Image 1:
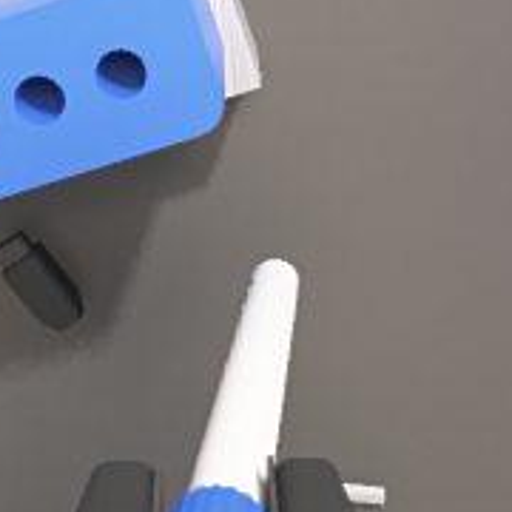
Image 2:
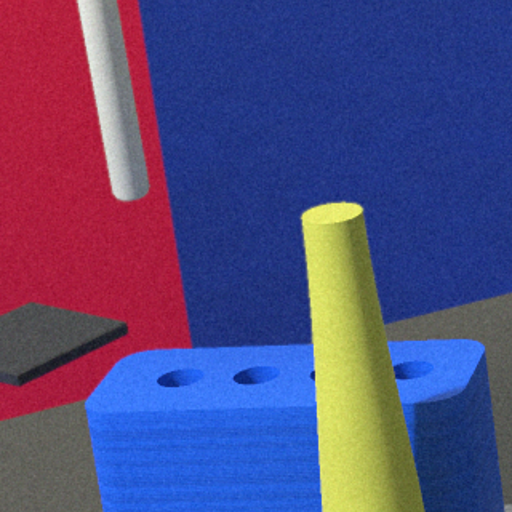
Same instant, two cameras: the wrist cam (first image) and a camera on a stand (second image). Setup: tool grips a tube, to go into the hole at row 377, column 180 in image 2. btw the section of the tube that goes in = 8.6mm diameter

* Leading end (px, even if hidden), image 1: (275, 281)
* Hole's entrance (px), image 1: (121, 74)
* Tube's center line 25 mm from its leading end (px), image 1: (265, 325)
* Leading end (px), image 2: (131, 192)
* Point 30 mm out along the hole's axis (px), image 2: (161, 254)
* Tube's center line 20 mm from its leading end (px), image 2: (118, 118)
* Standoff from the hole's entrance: 31.4 mm
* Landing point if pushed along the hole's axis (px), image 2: (151, 315)
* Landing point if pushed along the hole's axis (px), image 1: (269, 217)
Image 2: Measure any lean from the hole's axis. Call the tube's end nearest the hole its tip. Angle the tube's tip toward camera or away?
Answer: toward
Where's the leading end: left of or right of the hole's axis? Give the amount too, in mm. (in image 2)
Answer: 4.3 mm left
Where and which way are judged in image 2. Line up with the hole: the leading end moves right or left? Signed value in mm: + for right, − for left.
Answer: 4.3
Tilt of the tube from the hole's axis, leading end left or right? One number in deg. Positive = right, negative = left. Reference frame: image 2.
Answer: 1
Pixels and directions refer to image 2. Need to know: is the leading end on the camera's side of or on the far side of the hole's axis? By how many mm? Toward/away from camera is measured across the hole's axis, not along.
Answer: 43.4 mm to the far side
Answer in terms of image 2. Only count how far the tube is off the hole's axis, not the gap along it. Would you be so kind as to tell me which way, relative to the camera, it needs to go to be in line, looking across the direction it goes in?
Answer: Toward the camera
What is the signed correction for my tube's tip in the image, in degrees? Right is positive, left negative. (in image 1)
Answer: -7°
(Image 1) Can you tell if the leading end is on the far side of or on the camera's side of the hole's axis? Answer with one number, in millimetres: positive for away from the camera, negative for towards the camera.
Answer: 27.8
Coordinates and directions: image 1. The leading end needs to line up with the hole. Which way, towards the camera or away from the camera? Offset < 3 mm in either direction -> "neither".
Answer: Towards
